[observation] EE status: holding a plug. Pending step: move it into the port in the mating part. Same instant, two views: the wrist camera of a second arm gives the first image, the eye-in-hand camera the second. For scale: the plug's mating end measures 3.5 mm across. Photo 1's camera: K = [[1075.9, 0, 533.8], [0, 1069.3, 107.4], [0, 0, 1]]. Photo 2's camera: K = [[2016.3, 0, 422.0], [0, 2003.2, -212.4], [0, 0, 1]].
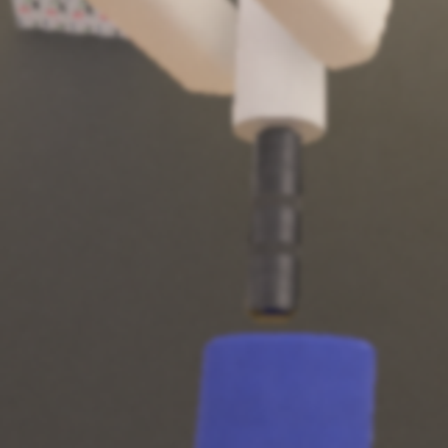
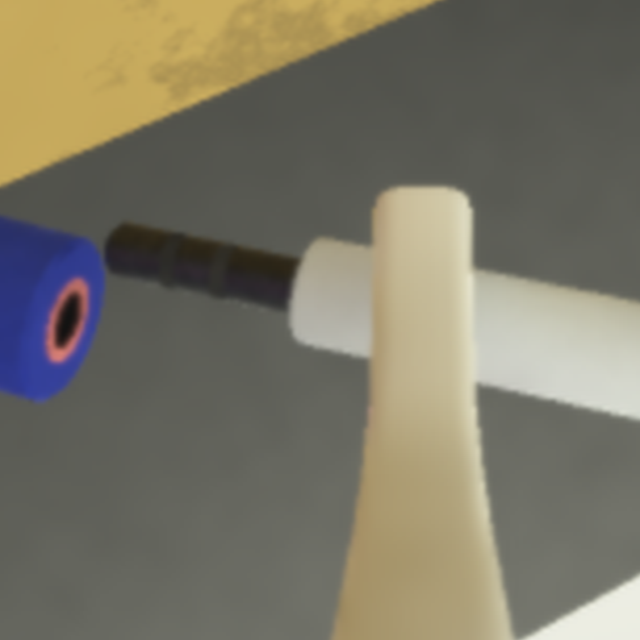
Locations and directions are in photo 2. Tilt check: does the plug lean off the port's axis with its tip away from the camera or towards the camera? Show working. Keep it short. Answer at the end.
Tip at (113, 247)
30 mm back along its center line: (558, 342)
If it were straight, that would be at (559, 364)
The difference has a component of 4.2 px towards the camera
At about 3.19 px/mm, that's 4.2 / 3.19 = 1.3 mm
Its back end leans asin(1.3 / 30) = 2° that way, so its tip points away from the camera
=> Away
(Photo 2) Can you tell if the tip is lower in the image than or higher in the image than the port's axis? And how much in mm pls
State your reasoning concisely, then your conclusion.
Tip at (113, 247), port at (67, 320)
Gap along the axis ≈ 2.2 mm
Pushed straight in, it lands at (82, 239)
Its miss has a component of 82.1 px up in the image
Scale that way ≈ 15.95 px/mm
Offset = 82.1 / 15.95 = 5.1 mm
=> Higher, 5.1 mm
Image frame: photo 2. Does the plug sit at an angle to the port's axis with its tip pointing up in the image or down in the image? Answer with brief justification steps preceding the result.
Tip at (113, 247)
30 mm back along its center line: (558, 342)
If it were straight, that would be at (559, 364)
The difference has a component of 19.9 px up in the image
At about 17.18 px/mm, that's 19.9 / 17.18 = 1.2 mm
Its back end leans asin(1.2 / 30) = 2° that way, so its tip points down in the image
=> Down
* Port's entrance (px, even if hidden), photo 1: (291, 343)
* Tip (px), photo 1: (272, 319)
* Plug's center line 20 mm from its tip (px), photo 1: (281, 56)
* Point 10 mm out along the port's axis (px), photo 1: (302, 194)
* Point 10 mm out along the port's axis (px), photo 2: (207, 358)
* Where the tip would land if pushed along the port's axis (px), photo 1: (269, 352)
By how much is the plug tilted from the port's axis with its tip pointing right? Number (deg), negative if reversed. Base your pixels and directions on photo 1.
3
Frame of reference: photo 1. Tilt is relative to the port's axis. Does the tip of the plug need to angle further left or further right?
Further left
